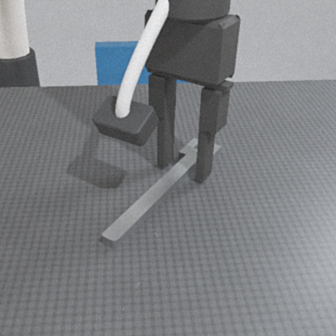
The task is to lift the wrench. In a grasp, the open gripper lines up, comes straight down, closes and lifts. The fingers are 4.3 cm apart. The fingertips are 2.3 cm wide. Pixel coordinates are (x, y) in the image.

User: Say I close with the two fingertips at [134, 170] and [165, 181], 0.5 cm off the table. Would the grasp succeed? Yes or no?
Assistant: No
